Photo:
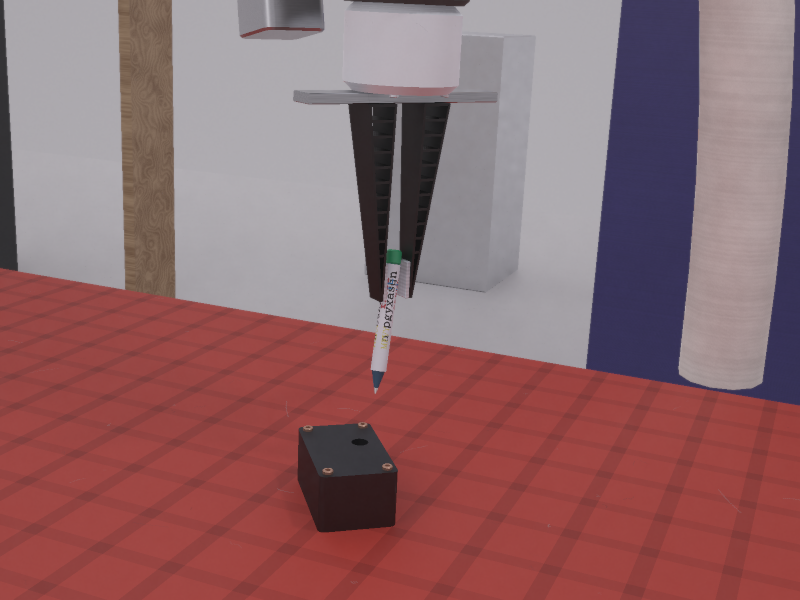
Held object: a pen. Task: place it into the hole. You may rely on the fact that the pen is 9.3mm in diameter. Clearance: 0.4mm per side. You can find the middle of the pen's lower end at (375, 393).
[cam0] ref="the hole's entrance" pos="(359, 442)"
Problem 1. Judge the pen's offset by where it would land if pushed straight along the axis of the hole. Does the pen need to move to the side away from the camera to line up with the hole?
No

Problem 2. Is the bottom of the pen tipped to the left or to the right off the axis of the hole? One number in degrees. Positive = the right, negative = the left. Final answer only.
-5

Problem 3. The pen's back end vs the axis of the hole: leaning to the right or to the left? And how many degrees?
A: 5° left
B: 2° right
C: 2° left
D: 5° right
D

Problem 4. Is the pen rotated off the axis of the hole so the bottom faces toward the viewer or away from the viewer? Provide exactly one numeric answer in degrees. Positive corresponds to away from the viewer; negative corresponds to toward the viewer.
-16

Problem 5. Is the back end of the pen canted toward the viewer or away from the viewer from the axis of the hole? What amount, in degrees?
away, 16°

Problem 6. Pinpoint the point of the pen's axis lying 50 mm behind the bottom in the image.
(386, 309)

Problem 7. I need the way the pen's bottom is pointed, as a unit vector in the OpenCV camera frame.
[-0.13, 0.99, -0.01]

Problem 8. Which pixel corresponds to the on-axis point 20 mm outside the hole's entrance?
(361, 410)

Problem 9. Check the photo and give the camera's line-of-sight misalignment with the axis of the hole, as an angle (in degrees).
67°

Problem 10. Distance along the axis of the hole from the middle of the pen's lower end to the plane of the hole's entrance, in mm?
29.0 mm

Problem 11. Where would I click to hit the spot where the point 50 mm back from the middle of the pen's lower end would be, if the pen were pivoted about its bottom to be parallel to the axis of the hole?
(378, 312)

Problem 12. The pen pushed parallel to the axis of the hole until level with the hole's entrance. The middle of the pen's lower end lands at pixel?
(373, 438)
